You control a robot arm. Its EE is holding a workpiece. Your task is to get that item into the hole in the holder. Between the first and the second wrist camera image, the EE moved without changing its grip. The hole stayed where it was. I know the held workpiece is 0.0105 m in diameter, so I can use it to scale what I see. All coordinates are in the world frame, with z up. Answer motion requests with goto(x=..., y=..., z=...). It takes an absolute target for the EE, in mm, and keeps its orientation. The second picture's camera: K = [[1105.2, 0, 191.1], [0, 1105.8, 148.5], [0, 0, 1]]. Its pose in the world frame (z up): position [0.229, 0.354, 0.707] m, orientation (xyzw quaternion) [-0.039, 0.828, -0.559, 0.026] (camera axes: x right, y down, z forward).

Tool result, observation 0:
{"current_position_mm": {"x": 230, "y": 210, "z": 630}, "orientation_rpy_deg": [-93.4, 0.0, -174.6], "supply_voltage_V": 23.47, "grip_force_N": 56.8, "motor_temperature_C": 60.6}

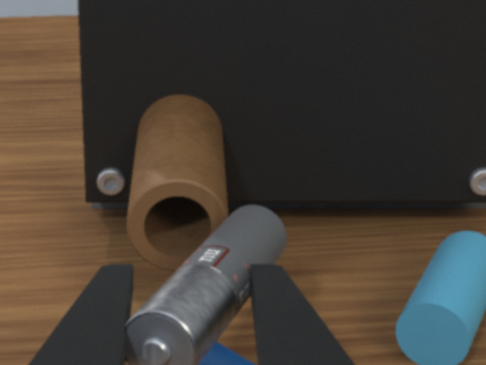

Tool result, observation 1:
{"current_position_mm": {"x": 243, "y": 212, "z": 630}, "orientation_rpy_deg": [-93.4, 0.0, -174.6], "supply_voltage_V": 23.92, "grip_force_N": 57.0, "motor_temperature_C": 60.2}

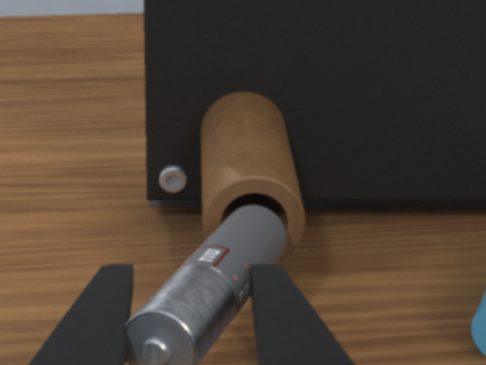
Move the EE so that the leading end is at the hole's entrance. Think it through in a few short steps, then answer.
Now at {"x": 243, "y": 212, "z": 630}
Move by {"x": 0, "y": -4, "z": 0}
x: 243 + 0 = 243
y: 212 - 4 = 208
z: 630 + 0 = 630
=> goto(x=243, y=208, z=630)

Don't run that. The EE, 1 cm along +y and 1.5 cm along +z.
goto(x=243, y=222, z=645)

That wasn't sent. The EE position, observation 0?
{"x": 230, "y": 210, "z": 630}

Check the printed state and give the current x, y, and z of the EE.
{"x": 243, "y": 212, "z": 630}
